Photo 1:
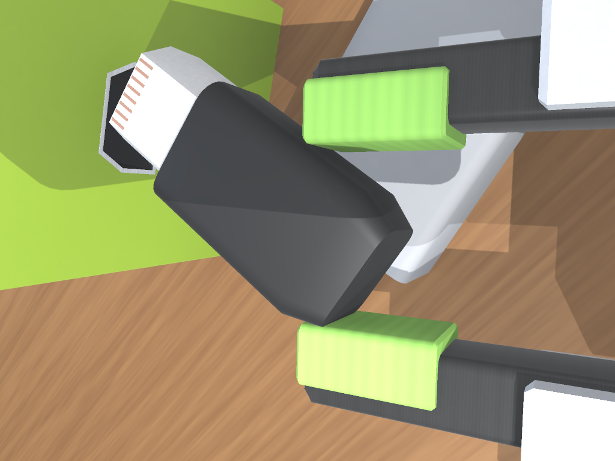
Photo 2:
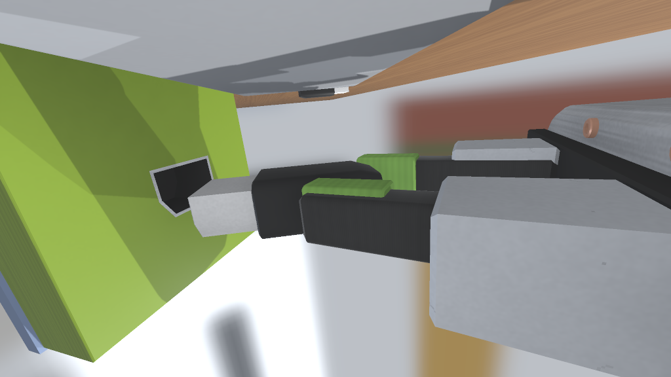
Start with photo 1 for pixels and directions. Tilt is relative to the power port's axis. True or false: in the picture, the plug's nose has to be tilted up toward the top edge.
False
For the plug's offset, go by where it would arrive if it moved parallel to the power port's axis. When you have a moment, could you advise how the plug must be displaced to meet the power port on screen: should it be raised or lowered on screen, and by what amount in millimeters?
Lowered, 5.0 mm
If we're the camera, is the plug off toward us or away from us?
toward us
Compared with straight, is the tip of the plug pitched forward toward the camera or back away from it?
The tip is pitched back away from the camera.
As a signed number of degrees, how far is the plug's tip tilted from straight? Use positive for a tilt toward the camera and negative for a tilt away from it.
-3°
